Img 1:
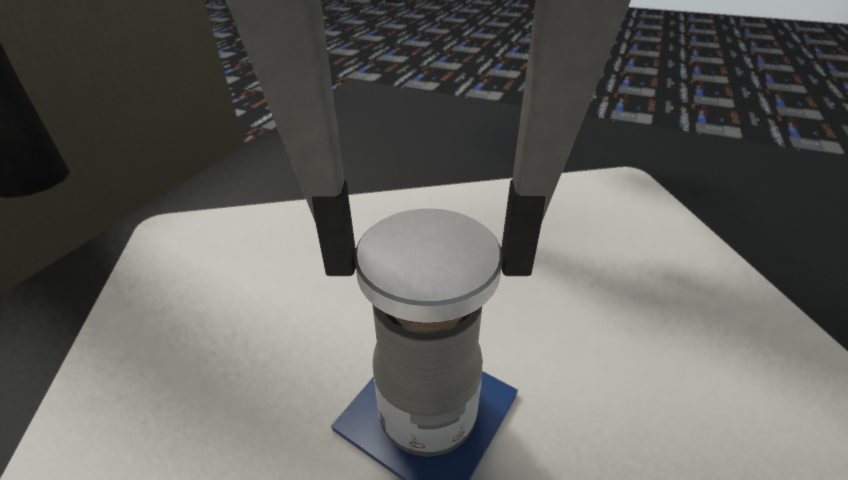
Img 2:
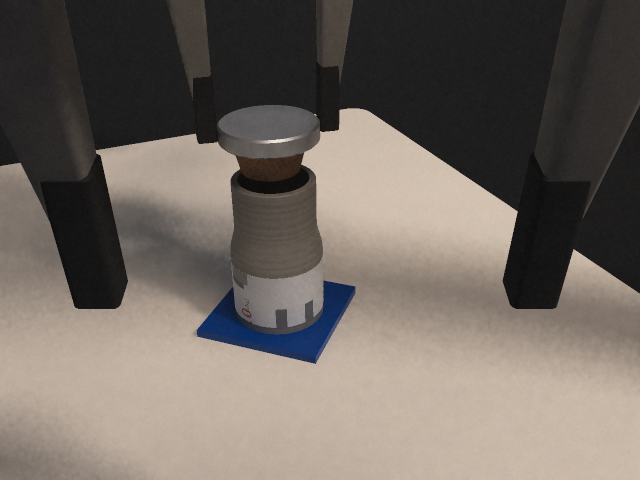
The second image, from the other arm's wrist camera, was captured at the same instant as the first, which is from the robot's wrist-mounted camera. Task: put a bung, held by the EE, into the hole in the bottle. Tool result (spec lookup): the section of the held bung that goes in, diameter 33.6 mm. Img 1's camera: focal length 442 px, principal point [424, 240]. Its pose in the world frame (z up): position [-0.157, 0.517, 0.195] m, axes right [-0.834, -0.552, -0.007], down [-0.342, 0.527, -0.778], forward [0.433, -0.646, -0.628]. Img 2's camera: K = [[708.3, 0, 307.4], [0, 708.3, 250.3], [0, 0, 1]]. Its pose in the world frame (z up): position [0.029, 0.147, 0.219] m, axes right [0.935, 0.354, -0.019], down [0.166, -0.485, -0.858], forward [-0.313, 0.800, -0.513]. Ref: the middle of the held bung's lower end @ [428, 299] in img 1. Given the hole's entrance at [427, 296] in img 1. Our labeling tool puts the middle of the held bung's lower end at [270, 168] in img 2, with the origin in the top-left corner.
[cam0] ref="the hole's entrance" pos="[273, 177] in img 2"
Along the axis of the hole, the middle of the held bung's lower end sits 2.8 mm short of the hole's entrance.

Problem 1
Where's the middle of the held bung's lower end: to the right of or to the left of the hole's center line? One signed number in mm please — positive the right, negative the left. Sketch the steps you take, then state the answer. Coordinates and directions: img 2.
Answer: Bottom at [270, 168], hole at [273, 177]
Gap along the axis ≈ 2.8 mm
Pushed straight in, it lands at [270, 174]
Its miss has a component of 2.1 px to the left
Scale that way ≈ 2.12 px/mm
Offset = 2.1 / 2.12 = 1.0 mm
Final answer: -1.0
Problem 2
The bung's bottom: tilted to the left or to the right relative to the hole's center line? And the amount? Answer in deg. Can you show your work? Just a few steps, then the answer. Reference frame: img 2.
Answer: Bottom at [270, 168]
20 mm back along its center line: [268, 128]
If it were straight, that would be at [268, 128]
The difference has a component of 0.0 px to the right
At about 2.19 px/mm, that's 0.0 / 2.19 = 0.0 mm
Its back end leans asin(0.0 / 20) = 0° that way
Final answer: 0 degrees
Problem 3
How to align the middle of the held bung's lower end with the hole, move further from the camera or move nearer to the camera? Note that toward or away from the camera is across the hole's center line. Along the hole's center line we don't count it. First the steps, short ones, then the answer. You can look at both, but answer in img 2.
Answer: Img 2: bottom at [270, 168], hole at [273, 177]
Img 1: bottom at [428, 299], hole at [427, 296]
Let g be the gap along the axis, d the offset away from img 2's camera, and s the offset to the right in img 2
s ≈ -1.0 mm
In img 2 it looks 4.3 mm out along the axis: 0.91 g + 0.42 d = 4.3
In img 1 it looks -1.2 mm out along the axis: 0.69 g - 0.71 d + 0.11 s = -1.2
Solving: g = 2.8 mm, d = 4.2 mm
Final answer: Nearer
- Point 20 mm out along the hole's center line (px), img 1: [427, 254]
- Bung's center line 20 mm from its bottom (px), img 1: [428, 257]
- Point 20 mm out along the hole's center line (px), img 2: [271, 137]
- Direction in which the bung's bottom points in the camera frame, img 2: [0.02, 0.86, 0.51]
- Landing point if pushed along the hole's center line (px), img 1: [428, 305]
